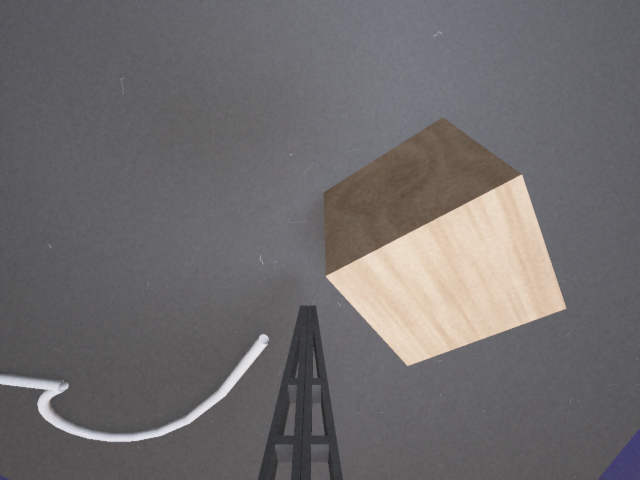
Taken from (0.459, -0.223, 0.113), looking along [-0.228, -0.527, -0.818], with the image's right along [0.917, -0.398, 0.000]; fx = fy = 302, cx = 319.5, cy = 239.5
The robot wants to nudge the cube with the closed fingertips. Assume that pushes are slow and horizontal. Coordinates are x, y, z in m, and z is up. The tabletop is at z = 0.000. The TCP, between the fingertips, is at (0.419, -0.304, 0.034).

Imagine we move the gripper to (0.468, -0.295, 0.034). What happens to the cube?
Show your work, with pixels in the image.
The push goes from (308, 314) to (431, 256).
In the image, it goes mostly right.
The center of mass is at (425, 240). Projected to the push's height, it's at (432, 255).
The push's line passes through the center of mass.
Pushing right, through the center of mass, slides it with almost no turn.
Answer: It slides along with almost no turn.

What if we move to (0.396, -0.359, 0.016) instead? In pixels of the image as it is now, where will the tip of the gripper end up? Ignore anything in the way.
(313, 361)

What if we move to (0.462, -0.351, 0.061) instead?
(467, 419)

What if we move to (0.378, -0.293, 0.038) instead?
(200, 331)
